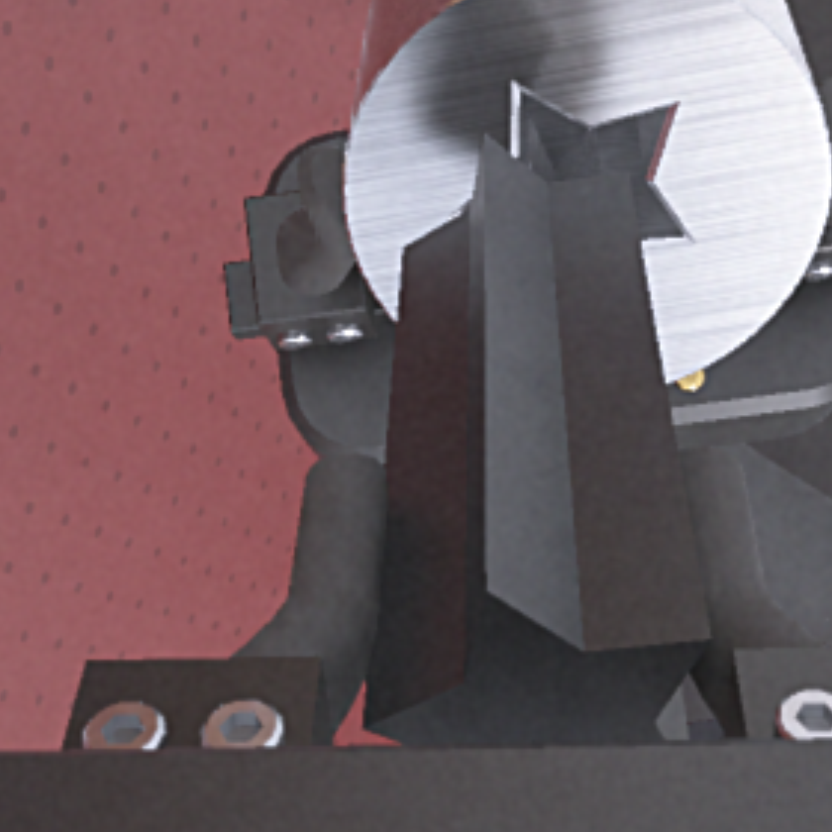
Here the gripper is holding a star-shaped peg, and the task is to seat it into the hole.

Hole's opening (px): [578, 195]
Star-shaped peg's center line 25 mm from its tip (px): [532, 355]
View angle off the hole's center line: 29.2°
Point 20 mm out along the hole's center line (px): [585, 280]
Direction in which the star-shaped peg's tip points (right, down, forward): [-0.01, -0.64, 0.77]
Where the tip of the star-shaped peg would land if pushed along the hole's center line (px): [524, 183]
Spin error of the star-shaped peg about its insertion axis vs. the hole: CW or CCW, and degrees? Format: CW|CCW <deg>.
CW 9.7
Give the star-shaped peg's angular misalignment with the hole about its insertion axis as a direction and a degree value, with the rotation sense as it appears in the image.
clockwise 9.7 deg
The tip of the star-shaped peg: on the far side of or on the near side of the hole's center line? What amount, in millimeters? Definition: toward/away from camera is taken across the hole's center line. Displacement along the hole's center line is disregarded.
2.1 mm to the near side
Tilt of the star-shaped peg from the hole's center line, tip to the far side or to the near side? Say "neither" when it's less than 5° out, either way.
neither
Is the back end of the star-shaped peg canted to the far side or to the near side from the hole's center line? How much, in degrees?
3.1° to the near side
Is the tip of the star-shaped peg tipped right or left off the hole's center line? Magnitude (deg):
0.8° left
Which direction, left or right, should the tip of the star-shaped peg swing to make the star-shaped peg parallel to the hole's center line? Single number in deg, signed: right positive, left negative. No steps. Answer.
0.8
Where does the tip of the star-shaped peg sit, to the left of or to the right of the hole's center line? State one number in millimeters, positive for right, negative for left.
-6.8
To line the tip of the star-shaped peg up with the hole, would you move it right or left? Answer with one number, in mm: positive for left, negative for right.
-6.8
